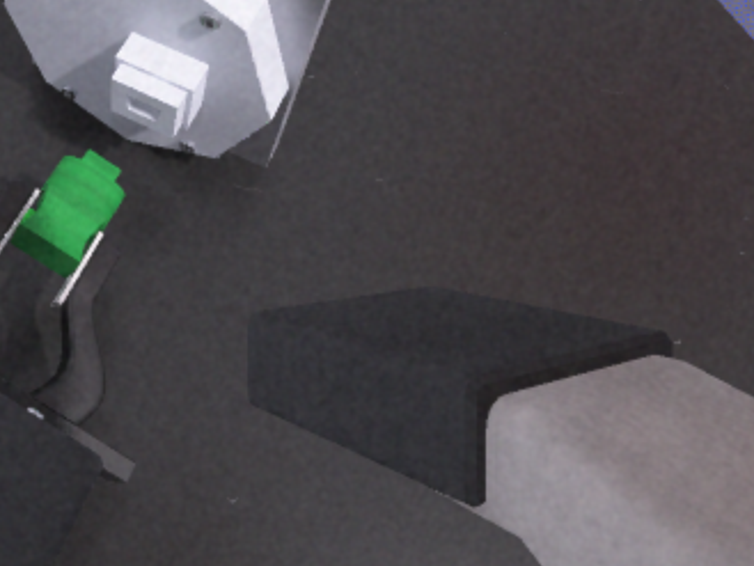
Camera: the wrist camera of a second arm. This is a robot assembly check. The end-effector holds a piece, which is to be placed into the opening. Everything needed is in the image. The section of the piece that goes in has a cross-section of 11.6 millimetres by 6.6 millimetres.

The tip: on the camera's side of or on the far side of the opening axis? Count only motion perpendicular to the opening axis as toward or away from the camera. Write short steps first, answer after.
Tip at (102, 163), opening at (142, 109)
Gap along the axis ≈ 19.0 mm
Pushed straight in, it lands at (131, 117)
Its miss has a component of 13.4 px away from the camera
Scale that way ≈ 1.65 px/mm
Offset = 13.4 / 1.65 = 8.1 mm
Answer: far side
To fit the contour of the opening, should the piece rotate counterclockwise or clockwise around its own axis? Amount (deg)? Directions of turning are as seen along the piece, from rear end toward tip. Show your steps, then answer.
Across its tip, its midline runs from (87, 153) to (117, 173)
Matched to the opening, that would run from (87, 156) to (118, 171)
So it's rolled about 16° clockwise
Answer: 16° counterclockwise
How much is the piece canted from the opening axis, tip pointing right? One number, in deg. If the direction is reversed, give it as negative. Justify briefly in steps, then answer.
Tip at (102, 163)
30 mm back along its center line: (50, 242)
If it were straight, that would be at (51, 243)
The difference has a component of 1.2 px left
At about 3.53 px/mm, that's 1.2 / 3.53 = 0.3 mm
Its rear end leans asin(0.3 / 30) = 1° that way, so its tip points right
Answer: 1
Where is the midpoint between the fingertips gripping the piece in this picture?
(66, 214)
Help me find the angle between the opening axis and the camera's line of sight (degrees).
59
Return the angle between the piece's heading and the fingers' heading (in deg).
2
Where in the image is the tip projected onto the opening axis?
(113, 155)
